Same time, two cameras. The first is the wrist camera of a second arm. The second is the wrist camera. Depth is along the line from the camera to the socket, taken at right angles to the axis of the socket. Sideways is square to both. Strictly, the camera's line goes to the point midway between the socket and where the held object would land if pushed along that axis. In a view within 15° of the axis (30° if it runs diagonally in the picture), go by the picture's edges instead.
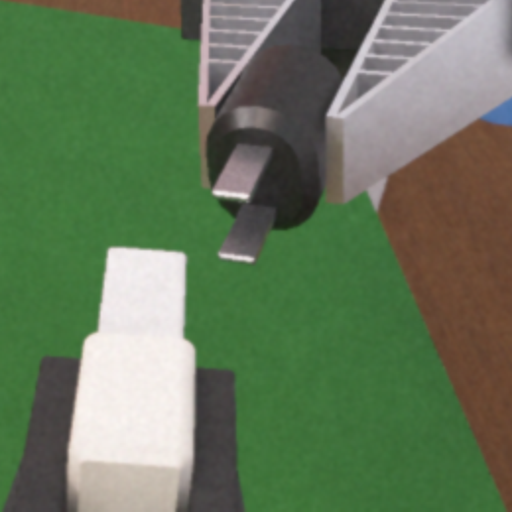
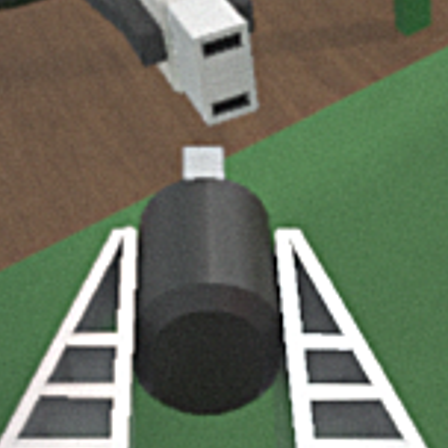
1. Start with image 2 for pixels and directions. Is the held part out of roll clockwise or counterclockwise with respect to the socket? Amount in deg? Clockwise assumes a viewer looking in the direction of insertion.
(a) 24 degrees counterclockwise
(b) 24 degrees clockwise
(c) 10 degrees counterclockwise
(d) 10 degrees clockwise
d

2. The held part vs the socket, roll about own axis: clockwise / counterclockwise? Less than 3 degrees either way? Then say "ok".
clockwise

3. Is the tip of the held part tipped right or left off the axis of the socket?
right

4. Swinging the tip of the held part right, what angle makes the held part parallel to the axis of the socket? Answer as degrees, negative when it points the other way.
-16

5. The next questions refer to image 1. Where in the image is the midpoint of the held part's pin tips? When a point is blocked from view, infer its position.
[233, 229]

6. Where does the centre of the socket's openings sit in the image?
[143, 300]

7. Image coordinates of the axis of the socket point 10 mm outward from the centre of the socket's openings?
[147, 254]

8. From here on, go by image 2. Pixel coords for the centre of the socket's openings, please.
[226, 75]

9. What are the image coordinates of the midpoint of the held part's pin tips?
[201, 180]

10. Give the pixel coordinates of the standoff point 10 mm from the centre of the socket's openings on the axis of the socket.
[245, 98]

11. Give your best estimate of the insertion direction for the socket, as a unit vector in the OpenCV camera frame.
[-0.31, -0.62, 0.72]

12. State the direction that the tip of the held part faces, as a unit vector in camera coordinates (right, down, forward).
[-0.01, -0.69, 0.72]

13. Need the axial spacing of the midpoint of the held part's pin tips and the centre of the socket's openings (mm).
23.3

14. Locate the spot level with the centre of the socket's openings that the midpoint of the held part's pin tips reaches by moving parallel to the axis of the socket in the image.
[162, 118]

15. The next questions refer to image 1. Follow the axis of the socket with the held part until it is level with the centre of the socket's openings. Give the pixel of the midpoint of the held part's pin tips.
[236, 332]

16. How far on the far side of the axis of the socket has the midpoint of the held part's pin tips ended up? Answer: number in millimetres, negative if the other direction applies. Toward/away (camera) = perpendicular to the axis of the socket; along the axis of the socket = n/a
5.6

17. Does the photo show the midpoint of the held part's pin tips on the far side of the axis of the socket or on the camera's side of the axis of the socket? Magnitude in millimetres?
5.6 mm to the far side

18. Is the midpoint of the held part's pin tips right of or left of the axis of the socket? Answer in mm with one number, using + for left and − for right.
-13.5

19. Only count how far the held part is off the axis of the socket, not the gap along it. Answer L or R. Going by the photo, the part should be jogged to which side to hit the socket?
L
